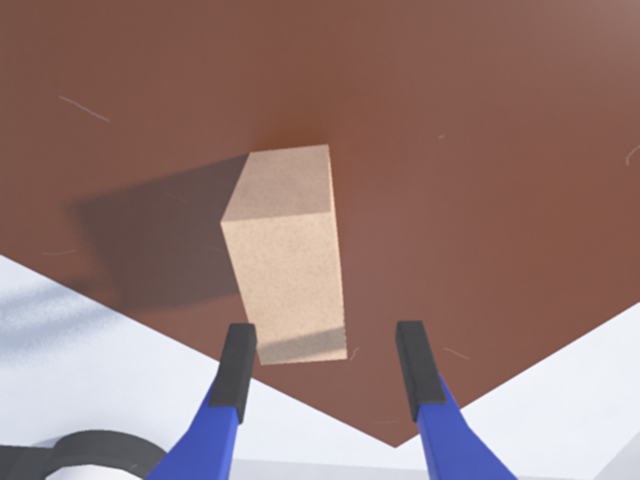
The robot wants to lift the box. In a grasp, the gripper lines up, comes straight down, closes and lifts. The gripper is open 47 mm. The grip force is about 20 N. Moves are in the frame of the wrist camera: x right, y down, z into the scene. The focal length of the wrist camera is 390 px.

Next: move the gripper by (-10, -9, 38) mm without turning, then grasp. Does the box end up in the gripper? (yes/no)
yes

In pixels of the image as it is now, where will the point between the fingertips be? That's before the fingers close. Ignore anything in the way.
(301, 291)

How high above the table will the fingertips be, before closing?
24 mm

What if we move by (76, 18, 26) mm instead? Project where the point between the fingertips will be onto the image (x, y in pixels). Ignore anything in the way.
(513, 360)

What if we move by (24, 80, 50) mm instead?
(374, 476)

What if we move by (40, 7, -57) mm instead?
(538, 437)
